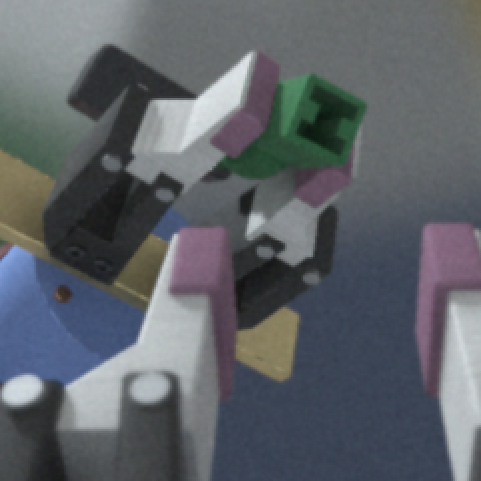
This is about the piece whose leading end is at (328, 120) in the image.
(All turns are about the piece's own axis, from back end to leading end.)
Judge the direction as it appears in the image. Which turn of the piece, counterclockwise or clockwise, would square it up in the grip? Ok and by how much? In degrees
Clockwise, 6°
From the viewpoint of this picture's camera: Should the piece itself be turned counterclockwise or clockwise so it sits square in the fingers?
Clockwise
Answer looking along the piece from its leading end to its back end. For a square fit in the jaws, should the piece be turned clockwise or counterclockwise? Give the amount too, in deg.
Clockwise, 6°
